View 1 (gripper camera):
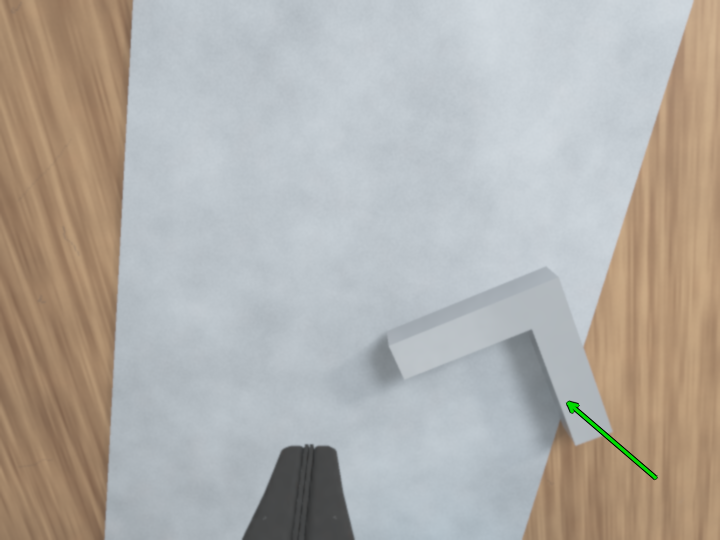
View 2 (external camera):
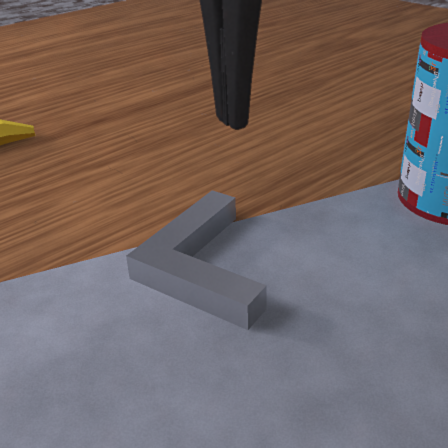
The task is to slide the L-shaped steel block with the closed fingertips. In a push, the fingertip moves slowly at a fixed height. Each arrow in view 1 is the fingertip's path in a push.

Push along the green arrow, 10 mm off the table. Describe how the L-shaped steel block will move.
It slides along with almost no turn.

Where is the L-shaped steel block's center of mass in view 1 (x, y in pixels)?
(517, 346)
